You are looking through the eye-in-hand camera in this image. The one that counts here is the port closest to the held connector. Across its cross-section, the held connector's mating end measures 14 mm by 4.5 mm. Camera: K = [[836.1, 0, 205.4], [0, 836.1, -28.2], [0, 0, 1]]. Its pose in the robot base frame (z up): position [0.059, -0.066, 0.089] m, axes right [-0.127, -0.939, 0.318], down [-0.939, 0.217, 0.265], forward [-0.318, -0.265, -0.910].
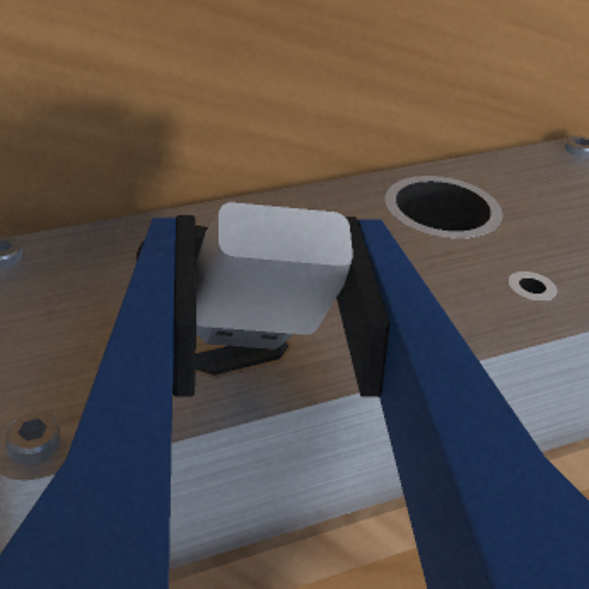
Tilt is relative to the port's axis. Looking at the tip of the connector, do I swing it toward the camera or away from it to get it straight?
Toward
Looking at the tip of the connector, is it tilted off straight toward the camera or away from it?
Away
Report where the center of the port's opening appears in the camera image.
x=241, y=355
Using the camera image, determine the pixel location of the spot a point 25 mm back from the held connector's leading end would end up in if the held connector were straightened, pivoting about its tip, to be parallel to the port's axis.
x=244, y=172
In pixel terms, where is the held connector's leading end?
x=240, y=331
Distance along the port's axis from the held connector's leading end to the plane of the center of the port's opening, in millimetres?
4 mm
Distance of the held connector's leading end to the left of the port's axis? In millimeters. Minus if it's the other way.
0
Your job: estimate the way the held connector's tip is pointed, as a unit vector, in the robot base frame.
[-0.86, 0.11, -0.50]
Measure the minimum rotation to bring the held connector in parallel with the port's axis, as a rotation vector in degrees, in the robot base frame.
[4, 30, -1]
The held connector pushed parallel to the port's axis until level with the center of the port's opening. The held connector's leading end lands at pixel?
x=240, y=355
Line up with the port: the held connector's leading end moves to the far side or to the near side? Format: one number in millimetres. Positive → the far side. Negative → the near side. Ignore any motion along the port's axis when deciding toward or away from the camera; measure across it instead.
0
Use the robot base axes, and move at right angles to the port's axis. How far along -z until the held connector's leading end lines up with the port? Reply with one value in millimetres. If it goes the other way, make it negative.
0
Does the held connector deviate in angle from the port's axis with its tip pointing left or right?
Left
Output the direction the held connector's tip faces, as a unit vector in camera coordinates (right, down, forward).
[-0.15, 0.69, 0.70]
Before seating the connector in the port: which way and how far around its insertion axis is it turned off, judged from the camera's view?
clockwise 17.3°
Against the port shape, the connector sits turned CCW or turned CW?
CW
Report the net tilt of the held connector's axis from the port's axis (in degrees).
30.2°
